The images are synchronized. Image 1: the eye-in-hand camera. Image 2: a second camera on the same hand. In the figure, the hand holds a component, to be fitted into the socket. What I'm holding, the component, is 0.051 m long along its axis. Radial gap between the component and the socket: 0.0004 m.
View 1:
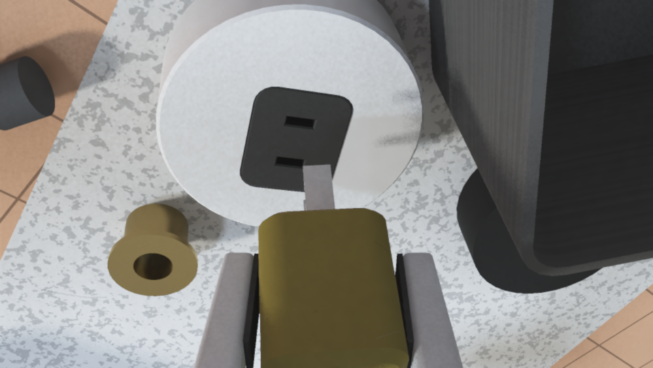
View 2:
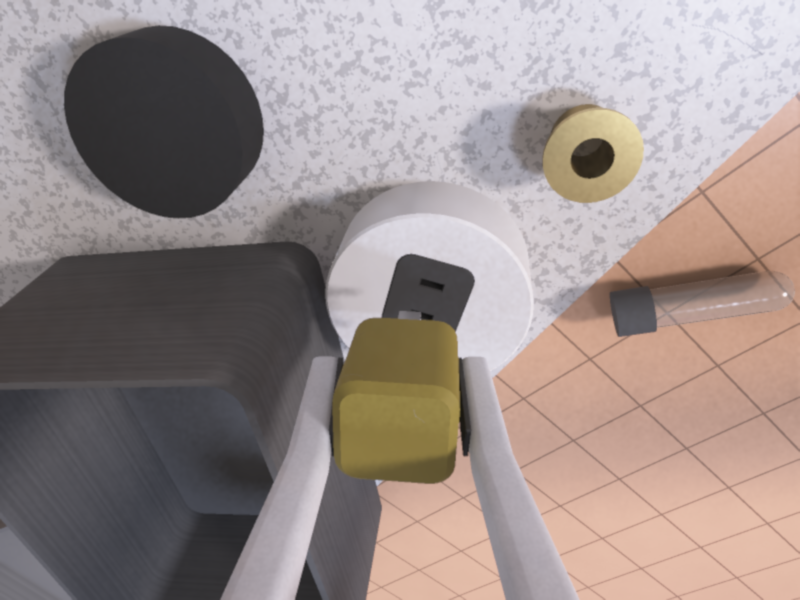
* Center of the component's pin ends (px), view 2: (409, 332)
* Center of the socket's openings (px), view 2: (426, 300)
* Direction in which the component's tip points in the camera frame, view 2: [0.08, -0.40, 0.91]
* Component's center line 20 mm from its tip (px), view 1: (322, 254)
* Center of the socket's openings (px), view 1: (295, 143)
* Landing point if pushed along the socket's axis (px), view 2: (415, 300)
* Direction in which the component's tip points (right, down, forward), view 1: [-0.08, -0.77, 0.63]
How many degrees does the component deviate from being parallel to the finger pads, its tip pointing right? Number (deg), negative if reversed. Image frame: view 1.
-5
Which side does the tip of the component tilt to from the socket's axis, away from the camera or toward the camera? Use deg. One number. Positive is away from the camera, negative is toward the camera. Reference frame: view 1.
-11
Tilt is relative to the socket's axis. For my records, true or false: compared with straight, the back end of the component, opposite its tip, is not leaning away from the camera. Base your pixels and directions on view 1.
False
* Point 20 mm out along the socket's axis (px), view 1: (302, 193)
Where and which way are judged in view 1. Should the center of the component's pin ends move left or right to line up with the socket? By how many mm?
3.5 mm left
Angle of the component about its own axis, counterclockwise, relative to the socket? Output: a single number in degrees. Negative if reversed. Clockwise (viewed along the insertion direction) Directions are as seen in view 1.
14
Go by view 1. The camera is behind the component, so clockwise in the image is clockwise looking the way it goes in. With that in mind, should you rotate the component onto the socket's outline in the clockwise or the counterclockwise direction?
Rotate it in the clockwise direction.
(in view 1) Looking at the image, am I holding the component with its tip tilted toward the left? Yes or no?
No
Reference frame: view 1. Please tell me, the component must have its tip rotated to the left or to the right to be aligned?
To the left.
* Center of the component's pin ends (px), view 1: (316, 183)
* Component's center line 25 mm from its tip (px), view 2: (403, 376)
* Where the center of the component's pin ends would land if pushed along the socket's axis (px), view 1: (308, 142)
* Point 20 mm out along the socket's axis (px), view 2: (420, 339)
